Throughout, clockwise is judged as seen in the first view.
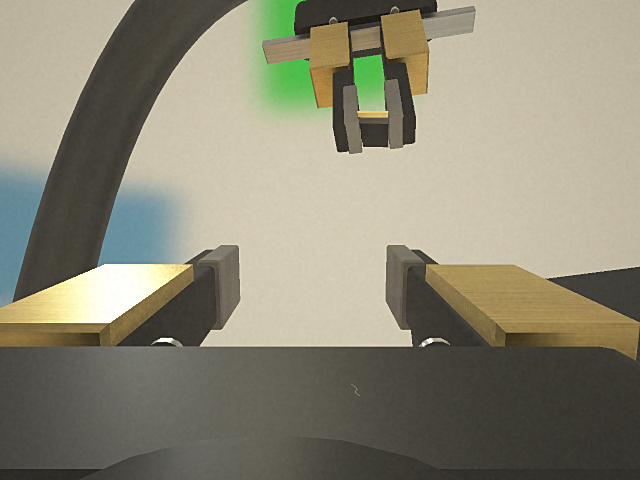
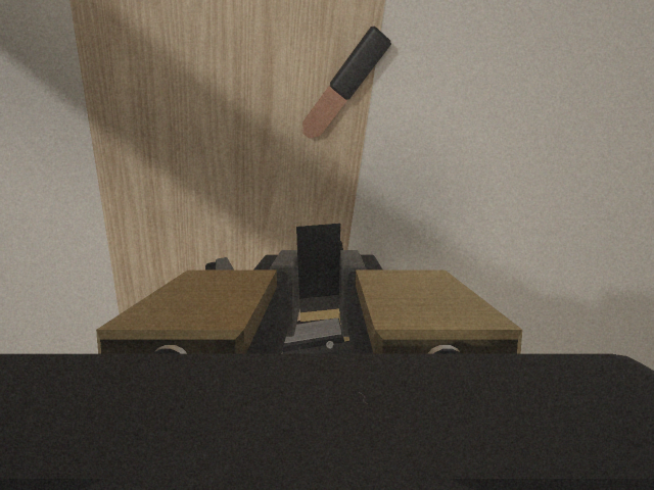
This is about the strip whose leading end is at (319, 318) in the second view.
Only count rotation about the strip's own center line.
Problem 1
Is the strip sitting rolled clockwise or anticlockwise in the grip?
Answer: clockwise
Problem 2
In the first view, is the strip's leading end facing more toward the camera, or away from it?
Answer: toward
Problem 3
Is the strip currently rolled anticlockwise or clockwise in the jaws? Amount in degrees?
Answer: clockwise, 9 deg
